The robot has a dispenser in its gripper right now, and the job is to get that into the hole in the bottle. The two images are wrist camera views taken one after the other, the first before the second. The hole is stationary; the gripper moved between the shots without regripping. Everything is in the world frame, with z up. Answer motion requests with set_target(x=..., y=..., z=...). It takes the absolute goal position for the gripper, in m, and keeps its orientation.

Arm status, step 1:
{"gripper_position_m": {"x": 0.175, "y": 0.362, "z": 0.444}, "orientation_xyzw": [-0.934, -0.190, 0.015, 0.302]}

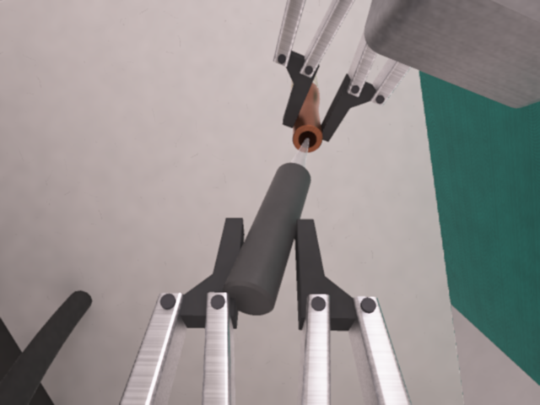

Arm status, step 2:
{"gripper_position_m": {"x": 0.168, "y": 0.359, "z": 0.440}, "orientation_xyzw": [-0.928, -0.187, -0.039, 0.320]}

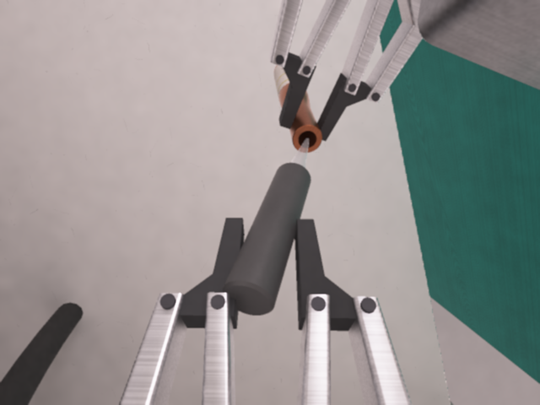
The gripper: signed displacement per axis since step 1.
{"x": -0.007, "y": -0.003, "z": -0.004}
